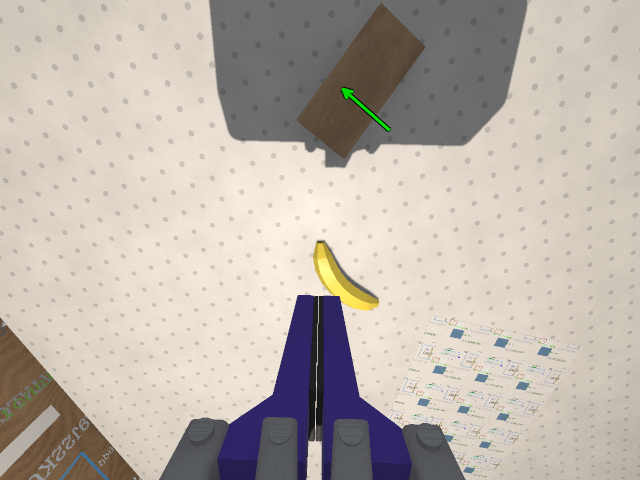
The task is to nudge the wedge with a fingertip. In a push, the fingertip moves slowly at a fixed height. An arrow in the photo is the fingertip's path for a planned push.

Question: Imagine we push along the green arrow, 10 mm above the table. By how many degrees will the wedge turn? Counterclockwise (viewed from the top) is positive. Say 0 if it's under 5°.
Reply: 32
